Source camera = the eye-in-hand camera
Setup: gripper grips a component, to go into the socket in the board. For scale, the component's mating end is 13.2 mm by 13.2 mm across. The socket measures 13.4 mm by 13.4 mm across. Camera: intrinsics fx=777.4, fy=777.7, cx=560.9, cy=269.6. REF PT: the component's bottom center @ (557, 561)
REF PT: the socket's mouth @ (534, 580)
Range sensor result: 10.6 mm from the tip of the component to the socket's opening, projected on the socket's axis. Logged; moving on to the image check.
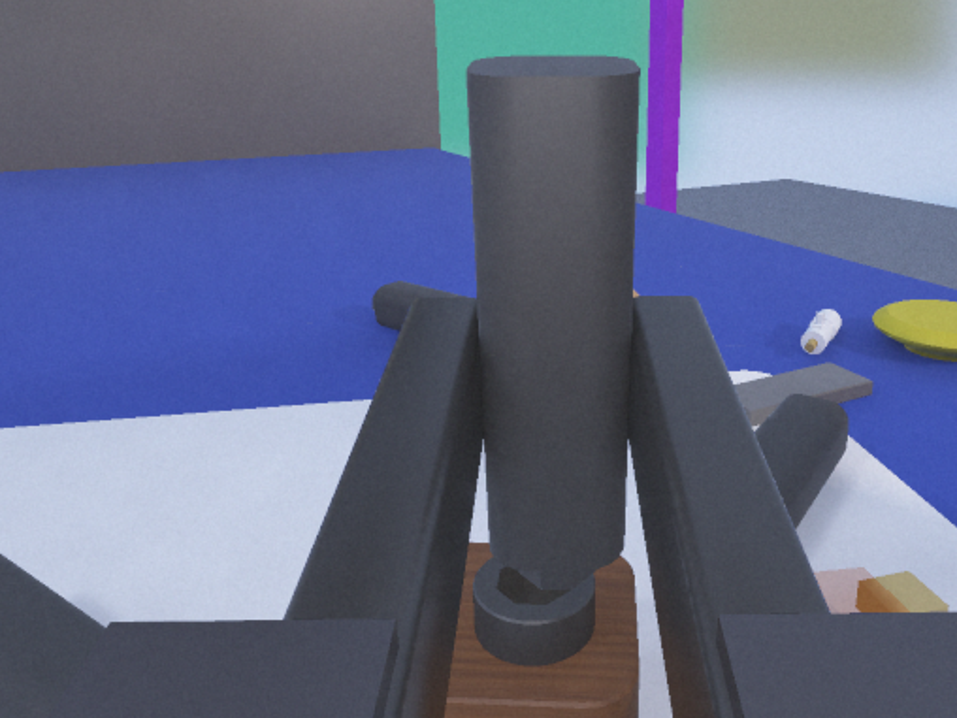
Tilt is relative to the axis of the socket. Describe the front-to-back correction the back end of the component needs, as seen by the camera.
Leaning away from the camera
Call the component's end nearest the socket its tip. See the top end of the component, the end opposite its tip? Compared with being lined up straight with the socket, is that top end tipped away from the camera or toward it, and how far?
Toward the camera, 7 degrees.
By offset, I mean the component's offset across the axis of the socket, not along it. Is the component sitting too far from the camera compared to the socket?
No
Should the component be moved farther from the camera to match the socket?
Yes
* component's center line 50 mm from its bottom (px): (554, 294)
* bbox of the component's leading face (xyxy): [520, 536, 594, 589]
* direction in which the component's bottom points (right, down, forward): [0.00, 0.93, 0.37]
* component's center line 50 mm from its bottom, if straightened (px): (555, 280)
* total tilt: 7°
